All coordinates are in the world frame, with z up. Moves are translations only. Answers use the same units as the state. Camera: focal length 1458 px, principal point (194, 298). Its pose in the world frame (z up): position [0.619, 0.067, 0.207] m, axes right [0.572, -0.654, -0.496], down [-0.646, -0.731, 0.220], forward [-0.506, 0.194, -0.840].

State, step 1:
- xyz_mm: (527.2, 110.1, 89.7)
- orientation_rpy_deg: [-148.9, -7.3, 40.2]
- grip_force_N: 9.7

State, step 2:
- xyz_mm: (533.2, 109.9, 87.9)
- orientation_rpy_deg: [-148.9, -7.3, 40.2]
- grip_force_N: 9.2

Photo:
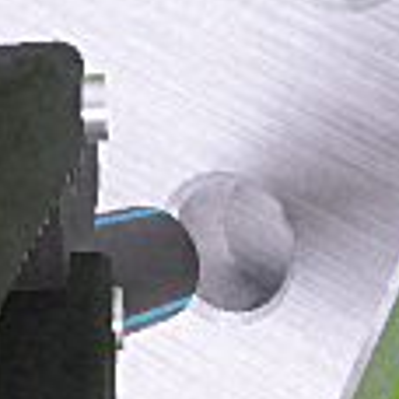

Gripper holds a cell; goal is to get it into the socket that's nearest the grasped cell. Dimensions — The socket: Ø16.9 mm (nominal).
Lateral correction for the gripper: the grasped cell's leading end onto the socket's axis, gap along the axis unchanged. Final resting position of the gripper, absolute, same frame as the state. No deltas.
(535.9, 106.8, 87.9)
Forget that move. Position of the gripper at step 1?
(527.2, 110.1, 89.7)
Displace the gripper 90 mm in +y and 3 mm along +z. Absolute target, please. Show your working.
Now at (533.2, 109.9, 87.9)
Move by (0.0, 90.0, 3.0)
x: 533.2 + 0.0 = 533.2
y: 109.9 + 90.0 = 199.9
z: 87.9 + 3.0 = 90.9
=> (533.2, 199.9, 90.9)
